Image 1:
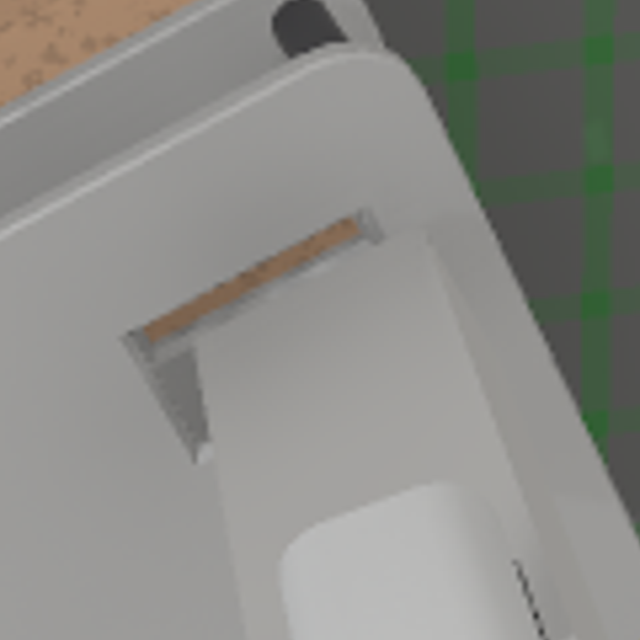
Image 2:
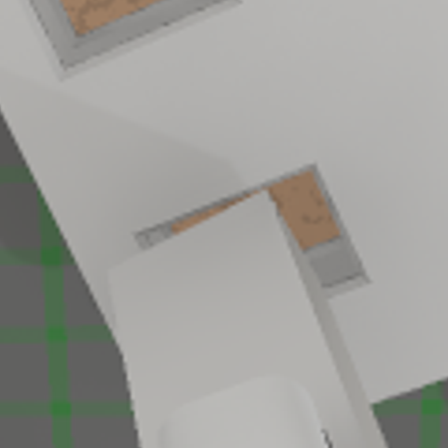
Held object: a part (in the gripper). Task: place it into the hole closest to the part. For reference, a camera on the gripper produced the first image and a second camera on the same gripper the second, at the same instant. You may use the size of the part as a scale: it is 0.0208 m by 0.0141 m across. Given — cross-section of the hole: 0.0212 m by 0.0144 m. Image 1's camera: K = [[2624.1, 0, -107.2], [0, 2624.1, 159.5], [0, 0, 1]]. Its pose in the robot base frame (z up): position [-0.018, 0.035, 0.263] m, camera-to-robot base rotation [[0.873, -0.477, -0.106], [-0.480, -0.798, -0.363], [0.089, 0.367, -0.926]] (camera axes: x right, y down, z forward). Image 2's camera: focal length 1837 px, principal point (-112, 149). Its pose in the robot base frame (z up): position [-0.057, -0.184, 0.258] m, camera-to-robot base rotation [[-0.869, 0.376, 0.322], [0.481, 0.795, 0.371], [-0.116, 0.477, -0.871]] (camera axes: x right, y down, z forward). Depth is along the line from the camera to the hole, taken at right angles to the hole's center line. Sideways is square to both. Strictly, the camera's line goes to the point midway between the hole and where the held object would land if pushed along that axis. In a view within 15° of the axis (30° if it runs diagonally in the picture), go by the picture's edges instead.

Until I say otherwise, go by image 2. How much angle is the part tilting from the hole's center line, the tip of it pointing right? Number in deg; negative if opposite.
-11
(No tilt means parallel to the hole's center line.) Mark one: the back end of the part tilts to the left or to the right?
right
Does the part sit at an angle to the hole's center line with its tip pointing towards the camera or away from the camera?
towards
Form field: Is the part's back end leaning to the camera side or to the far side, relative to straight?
The back end leans 6° to the far side.
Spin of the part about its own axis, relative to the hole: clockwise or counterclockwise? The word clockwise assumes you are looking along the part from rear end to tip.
counterclockwise
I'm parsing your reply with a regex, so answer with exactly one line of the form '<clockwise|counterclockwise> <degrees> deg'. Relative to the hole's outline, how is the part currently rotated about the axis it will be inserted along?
counterclockwise 3 deg
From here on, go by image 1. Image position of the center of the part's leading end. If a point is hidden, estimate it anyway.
(342, 340)
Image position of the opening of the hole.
(280, 338)
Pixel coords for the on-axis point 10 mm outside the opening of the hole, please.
(318, 409)
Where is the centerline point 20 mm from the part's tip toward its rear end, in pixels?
(379, 468)
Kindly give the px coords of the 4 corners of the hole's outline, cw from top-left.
(133, 339), (362, 217), (424, 337), (202, 454)
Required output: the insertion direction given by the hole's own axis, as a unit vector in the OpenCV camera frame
[-0.18, -0.51, 0.84]
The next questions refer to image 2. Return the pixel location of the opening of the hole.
(251, 258)
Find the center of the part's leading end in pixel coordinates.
(211, 270)
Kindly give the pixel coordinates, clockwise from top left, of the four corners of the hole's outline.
(143, 238), (310, 172), (360, 279), (194, 340)
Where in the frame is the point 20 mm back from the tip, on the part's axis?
(238, 360)
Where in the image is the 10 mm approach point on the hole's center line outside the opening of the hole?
(249, 291)
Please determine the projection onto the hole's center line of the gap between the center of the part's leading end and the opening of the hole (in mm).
2.4 mm
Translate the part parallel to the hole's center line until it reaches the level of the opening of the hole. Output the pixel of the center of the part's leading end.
(212, 263)
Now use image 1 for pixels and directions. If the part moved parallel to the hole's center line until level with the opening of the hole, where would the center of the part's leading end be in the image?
(333, 323)
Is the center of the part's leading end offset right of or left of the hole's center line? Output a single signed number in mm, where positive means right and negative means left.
4.4
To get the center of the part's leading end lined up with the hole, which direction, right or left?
left
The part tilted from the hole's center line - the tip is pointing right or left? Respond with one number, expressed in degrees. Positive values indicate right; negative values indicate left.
7
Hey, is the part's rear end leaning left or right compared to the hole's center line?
left
